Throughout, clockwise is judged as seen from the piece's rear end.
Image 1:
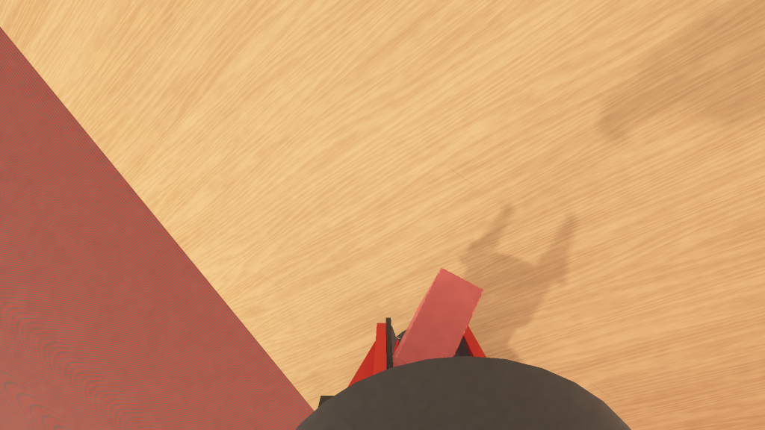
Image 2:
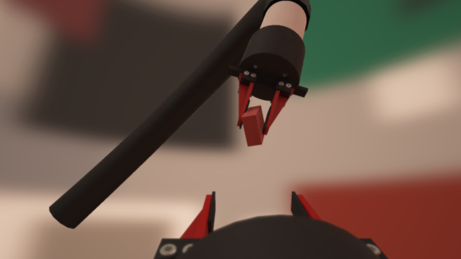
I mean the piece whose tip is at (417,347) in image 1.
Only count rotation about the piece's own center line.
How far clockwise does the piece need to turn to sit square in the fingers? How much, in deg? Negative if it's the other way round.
-28.9
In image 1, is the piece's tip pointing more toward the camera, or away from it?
Away
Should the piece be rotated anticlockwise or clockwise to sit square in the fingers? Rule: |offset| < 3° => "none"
Anticlockwise
